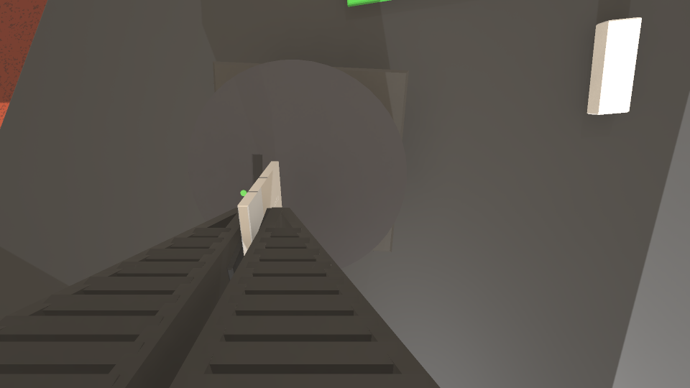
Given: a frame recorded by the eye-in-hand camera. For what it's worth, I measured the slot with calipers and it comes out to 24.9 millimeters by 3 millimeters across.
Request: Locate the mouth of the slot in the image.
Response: (258, 193)

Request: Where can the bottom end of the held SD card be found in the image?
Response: (278, 200)

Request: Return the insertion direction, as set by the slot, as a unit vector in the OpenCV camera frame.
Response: [0.05, -0.27, 0.96]

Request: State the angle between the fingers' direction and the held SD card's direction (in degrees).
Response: 9

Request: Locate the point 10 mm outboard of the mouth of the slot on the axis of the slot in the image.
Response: (247, 203)

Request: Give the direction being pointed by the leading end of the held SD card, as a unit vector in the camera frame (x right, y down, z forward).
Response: [0.00, -0.36, 0.93]

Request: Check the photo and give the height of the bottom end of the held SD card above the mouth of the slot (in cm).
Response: 0.78

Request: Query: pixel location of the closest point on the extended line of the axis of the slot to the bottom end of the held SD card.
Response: (250, 200)

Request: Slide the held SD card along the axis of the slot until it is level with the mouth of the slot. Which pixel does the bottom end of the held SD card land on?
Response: (284, 193)

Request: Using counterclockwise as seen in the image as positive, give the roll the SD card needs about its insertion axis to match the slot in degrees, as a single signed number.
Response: -3

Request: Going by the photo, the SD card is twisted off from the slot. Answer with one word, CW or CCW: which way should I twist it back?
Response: CW

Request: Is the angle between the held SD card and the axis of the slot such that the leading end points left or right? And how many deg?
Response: 3° left

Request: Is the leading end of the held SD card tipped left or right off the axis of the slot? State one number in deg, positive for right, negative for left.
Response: -3

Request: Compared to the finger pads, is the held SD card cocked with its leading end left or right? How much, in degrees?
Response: 0°

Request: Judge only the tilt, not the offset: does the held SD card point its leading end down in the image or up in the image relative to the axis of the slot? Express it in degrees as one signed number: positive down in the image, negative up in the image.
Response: -5

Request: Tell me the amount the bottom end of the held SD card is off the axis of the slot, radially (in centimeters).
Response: 0.84
